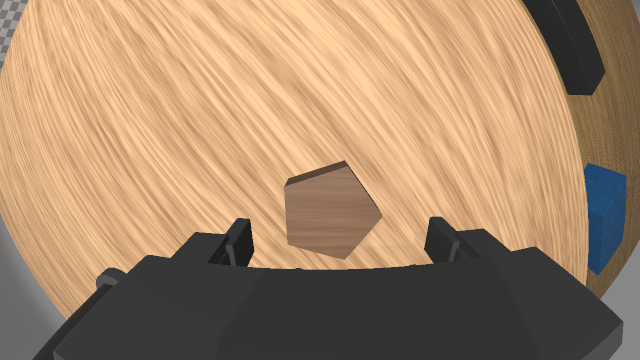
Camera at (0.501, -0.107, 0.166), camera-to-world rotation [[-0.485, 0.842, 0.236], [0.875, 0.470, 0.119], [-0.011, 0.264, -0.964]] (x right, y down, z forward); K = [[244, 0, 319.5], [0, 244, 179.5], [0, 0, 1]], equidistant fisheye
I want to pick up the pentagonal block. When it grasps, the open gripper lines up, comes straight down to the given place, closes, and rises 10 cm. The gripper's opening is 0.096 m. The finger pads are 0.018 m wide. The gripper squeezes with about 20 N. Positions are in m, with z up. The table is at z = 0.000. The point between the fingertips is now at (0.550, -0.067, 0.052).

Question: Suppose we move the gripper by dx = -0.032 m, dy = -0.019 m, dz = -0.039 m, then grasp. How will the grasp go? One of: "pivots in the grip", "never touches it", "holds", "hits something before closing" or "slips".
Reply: slips

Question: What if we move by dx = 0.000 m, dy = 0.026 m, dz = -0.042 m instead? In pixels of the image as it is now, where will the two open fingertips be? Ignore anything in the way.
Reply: (301, 224) and (429, 221)

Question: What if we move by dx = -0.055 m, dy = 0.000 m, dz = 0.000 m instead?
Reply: (299, 145) and (478, 149)
